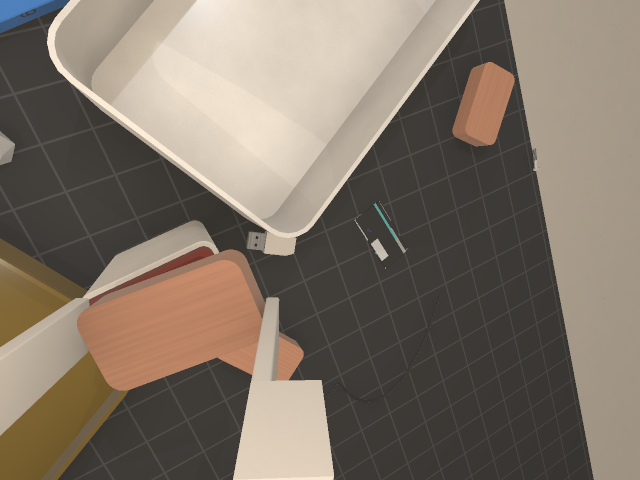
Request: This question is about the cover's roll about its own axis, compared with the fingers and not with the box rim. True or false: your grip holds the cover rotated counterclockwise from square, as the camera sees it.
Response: True
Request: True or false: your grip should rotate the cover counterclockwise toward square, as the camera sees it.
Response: False
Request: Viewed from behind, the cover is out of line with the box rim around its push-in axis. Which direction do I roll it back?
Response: Counterclockwise
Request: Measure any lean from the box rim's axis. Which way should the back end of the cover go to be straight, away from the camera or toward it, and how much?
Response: Toward the camera, 4 degrees.
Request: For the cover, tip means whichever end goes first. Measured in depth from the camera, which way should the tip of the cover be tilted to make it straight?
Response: Away from the camera
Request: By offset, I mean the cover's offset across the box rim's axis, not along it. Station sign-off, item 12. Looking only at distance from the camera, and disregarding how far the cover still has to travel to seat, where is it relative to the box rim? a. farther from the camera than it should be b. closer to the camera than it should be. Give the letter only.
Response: b
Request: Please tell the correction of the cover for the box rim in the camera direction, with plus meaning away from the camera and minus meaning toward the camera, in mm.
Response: +3.1 mm
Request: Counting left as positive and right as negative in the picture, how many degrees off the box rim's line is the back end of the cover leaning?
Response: 16°
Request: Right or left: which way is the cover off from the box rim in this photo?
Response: It's off to the right.
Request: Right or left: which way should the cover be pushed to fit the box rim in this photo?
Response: It should be pushed to the left.
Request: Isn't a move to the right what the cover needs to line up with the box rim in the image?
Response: No
